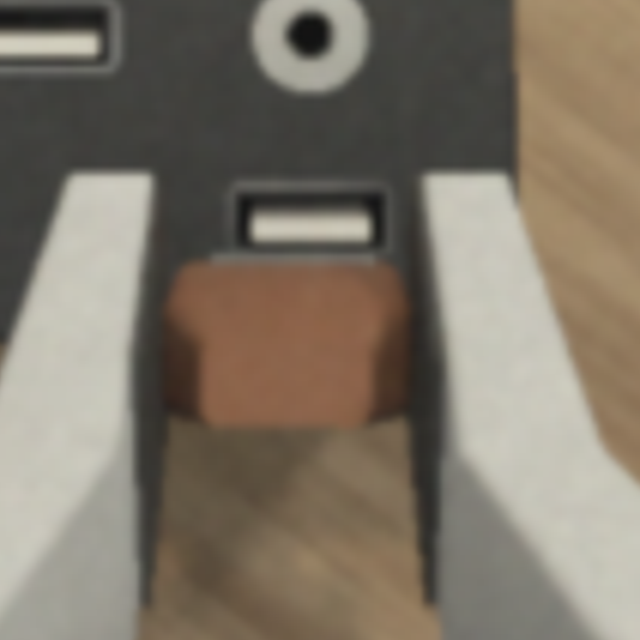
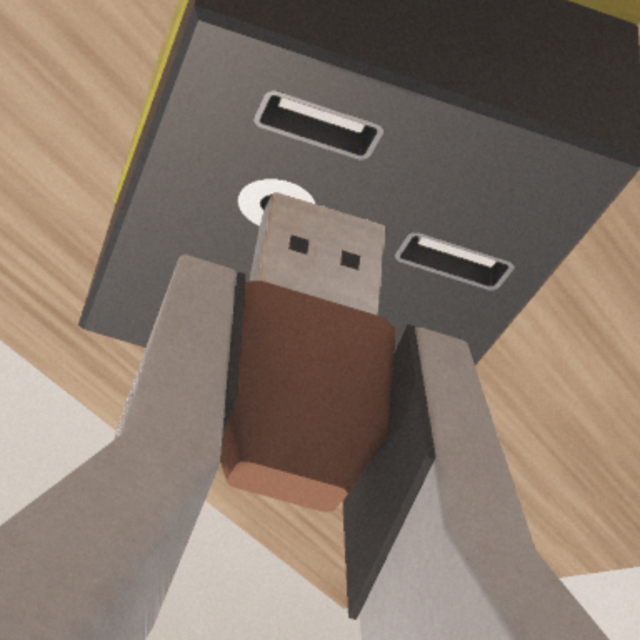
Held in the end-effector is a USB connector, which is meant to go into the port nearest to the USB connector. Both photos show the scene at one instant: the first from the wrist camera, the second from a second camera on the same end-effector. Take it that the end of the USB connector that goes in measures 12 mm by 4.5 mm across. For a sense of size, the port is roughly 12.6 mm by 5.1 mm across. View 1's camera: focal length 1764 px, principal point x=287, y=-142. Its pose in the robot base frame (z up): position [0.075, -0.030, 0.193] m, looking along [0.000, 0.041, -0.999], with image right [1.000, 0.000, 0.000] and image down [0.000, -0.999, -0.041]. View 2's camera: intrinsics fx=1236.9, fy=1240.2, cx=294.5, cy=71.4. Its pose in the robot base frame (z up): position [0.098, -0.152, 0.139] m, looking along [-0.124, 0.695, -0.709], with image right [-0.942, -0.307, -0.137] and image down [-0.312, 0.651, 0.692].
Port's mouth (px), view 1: x=310, y=219
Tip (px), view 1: x=290, y=283
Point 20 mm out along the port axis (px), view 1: x=313, y=265
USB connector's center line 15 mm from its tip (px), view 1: x=288, y=329
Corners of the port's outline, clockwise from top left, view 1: x=234, y=188, x=386, y=188, x=386, y=250, x=234, y=250
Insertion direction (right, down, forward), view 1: [0.00, 0.04, 1.00]
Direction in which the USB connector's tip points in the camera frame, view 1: [0.01, 0.04, 1.00]
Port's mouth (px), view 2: x=318, y=125
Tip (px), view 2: x=323, y=219
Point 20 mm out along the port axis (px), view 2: x=293, y=271
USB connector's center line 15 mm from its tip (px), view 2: x=306, y=346
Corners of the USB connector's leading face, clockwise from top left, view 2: x=274, y=189, x=386, y=224, x=371, y=249, x=261, y=215
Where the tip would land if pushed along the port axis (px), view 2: x=339, y=116
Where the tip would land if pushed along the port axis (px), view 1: x=290, y=248
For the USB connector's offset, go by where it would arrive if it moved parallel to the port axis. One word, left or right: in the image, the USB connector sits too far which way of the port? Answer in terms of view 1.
left
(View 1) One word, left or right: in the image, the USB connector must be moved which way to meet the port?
right
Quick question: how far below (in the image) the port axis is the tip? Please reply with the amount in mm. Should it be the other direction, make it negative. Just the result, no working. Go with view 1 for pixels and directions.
2.4
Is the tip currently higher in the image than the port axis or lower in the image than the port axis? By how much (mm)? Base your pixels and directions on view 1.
Lower, 2.4 mm
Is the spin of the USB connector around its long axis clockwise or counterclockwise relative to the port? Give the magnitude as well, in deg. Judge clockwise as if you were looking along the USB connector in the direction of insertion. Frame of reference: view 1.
0°
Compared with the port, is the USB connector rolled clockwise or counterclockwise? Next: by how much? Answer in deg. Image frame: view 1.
0°
